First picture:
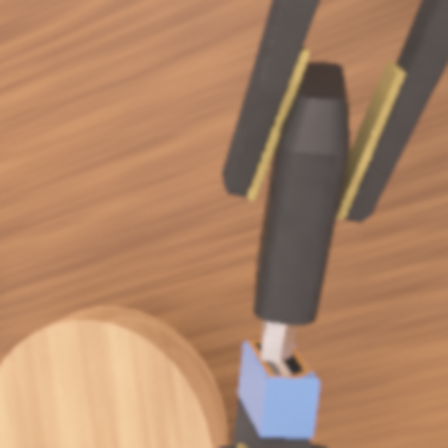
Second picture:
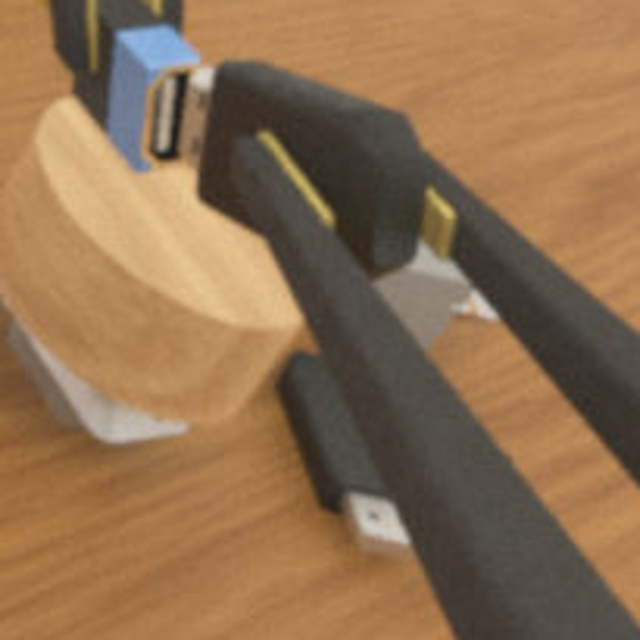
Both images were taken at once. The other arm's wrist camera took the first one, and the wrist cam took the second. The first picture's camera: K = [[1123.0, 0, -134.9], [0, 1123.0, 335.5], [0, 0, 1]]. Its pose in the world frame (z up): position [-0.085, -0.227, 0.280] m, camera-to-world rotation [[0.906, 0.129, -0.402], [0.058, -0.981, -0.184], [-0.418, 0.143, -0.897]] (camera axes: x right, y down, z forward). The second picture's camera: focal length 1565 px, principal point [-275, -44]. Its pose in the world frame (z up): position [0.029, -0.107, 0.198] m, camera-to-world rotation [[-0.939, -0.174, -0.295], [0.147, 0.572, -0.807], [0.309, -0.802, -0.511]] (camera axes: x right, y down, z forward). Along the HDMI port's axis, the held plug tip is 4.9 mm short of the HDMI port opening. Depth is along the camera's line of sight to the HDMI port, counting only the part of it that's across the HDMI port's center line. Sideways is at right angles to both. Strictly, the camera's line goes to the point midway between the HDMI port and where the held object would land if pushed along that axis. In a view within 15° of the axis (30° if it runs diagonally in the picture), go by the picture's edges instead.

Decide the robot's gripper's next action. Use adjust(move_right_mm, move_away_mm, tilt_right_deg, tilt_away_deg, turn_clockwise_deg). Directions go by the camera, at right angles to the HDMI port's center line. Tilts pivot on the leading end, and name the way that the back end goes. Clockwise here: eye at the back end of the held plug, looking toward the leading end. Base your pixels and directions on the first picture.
adjust(0.9, 3.2, -3, 17, -12)
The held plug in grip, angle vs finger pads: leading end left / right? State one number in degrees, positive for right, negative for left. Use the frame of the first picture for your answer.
13
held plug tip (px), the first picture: [277, 336]
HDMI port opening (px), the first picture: [280, 359]
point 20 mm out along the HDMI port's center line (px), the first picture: [294, 240]
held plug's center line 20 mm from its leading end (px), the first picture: [295, 229]
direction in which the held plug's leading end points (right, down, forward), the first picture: [0.08, 0.80, 0.60]
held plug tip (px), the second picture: [198, 117]
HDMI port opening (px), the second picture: [168, 118]
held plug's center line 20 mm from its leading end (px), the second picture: [279, 155]
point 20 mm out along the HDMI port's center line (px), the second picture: [239, 198]
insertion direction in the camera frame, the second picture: [-0.20, -0.42, 0.88]
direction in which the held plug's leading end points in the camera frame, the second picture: [-0.21, -0.13, 0.97]
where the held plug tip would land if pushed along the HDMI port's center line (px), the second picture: [181, 99]
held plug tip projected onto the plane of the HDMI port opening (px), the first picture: [273, 365]
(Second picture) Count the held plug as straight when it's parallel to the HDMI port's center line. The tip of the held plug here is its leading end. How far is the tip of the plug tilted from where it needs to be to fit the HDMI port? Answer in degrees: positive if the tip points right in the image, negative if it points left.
-12°
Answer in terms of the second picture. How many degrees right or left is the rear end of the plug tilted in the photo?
12° right.
